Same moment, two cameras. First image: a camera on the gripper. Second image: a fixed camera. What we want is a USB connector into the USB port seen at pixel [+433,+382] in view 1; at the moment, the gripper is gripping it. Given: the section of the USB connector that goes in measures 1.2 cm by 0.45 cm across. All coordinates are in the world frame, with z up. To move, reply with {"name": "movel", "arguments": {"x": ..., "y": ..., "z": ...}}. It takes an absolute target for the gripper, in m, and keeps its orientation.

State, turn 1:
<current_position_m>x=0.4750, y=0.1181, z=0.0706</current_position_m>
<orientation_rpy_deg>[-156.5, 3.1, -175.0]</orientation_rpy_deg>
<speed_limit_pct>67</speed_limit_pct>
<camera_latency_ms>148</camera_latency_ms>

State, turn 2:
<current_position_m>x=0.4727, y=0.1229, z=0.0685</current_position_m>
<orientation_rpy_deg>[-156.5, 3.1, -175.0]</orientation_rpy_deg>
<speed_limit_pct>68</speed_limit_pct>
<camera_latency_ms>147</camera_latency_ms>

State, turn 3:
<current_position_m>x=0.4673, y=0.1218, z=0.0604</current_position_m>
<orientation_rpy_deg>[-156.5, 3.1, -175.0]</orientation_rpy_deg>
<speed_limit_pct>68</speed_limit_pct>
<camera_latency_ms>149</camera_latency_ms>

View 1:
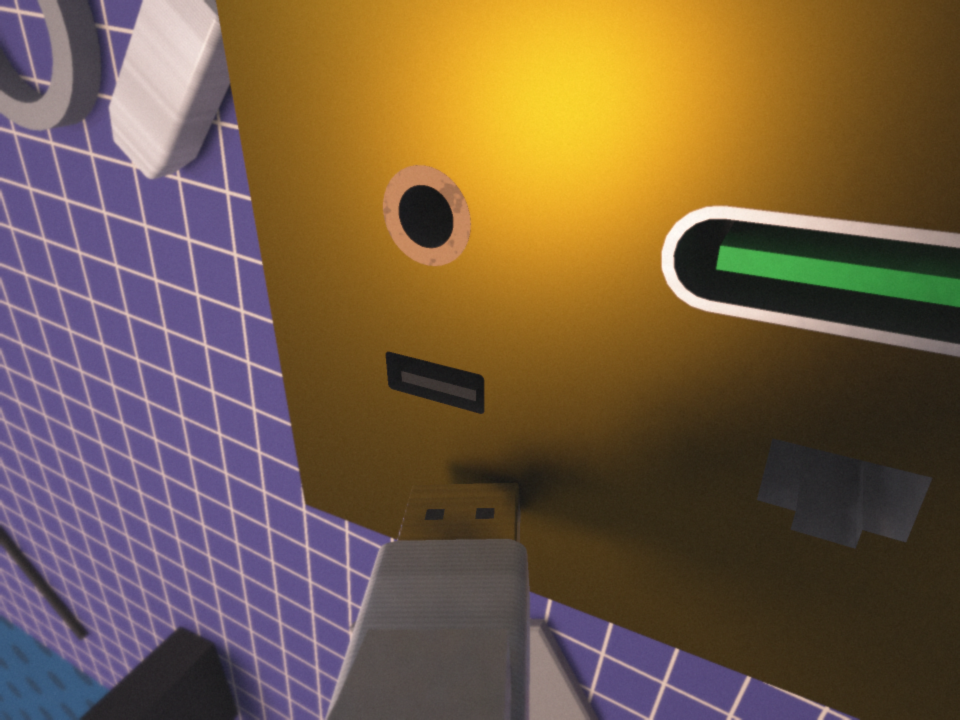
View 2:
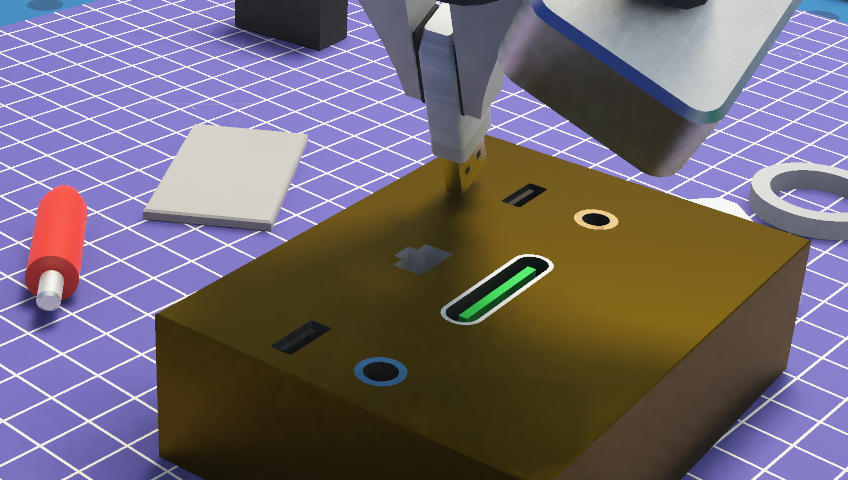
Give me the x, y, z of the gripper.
x=0.4673, y=0.1218, z=0.0604
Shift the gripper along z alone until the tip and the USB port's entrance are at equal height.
{"name": "movel", "arguments": {"x": 0.4673, "y": 0.1218, "z": 0.0579}}
